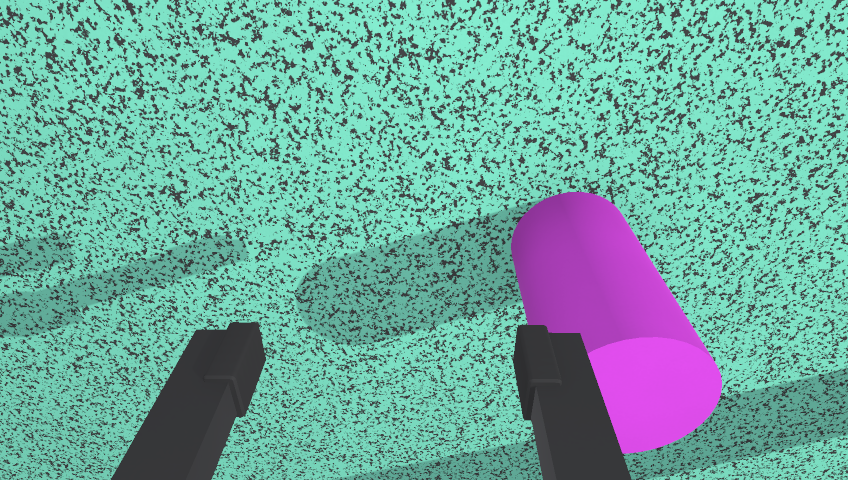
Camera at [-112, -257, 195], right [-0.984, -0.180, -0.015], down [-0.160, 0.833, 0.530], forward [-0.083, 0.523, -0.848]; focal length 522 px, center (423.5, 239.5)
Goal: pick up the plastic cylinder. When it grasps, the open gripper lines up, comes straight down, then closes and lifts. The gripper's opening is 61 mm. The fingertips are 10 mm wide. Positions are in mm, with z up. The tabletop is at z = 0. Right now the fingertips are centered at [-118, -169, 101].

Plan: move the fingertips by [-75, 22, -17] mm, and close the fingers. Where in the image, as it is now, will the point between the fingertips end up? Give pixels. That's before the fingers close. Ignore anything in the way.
[626, 393]

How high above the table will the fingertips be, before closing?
84 mm

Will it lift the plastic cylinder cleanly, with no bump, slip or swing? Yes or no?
Yes

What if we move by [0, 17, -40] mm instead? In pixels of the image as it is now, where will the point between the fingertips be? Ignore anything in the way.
[389, 295]

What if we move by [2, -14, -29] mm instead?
[394, 230]

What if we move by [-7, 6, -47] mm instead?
[417, 258]

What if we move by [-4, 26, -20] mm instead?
[395, 360]

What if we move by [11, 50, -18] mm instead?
[337, 412]

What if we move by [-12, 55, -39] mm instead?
[406, 384]

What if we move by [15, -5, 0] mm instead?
[329, 317]

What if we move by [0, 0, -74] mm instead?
[403, 199]
